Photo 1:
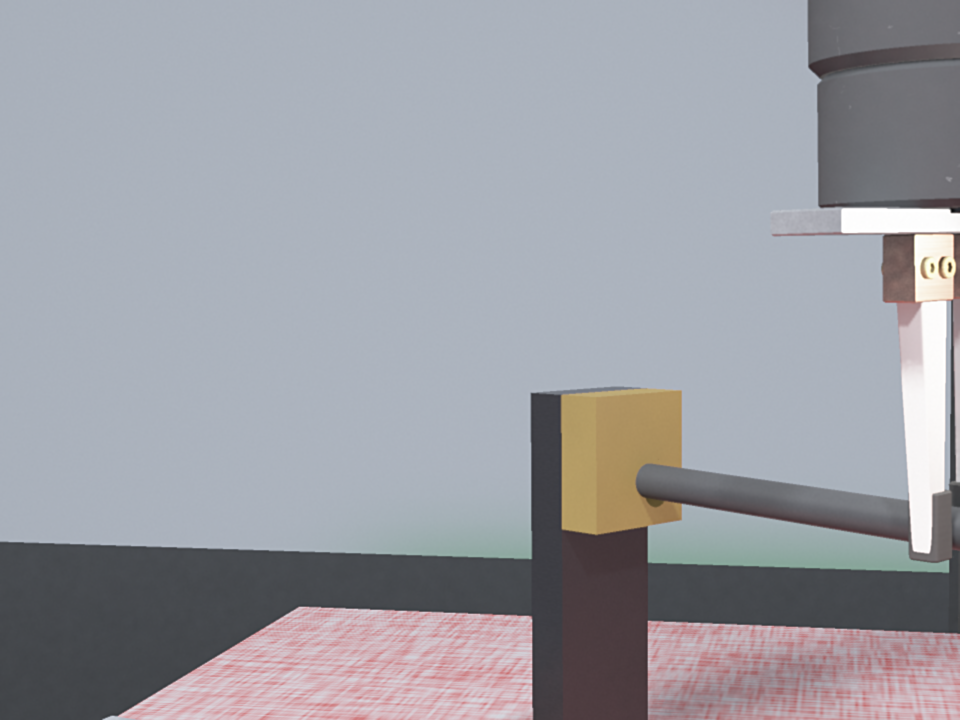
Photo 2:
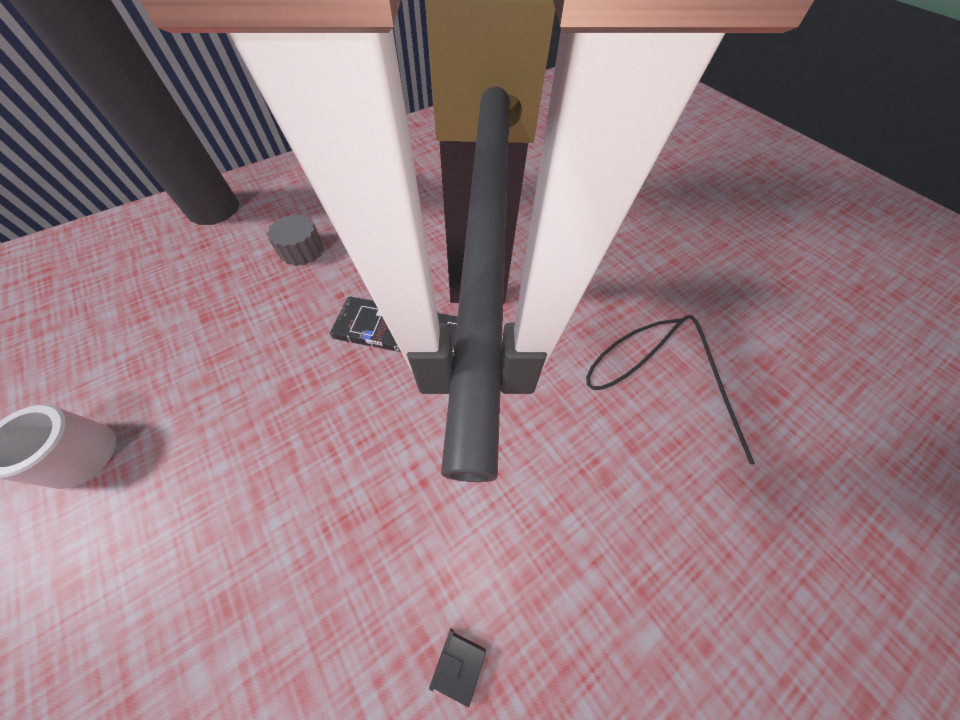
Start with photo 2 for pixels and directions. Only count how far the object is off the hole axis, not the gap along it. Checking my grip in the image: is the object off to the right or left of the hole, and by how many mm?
Left, 4.1 mm
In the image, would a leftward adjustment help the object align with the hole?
No
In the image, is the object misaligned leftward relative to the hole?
Yes
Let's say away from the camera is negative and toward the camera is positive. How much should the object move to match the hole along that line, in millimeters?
-3.7 mm
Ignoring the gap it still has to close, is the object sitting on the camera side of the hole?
Yes
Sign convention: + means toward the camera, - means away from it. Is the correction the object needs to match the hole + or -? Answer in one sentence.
The correction is -.
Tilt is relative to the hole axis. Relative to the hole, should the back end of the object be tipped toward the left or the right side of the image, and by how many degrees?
Toward the right side, 4 degrees
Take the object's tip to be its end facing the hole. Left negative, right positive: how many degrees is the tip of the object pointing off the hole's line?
4°
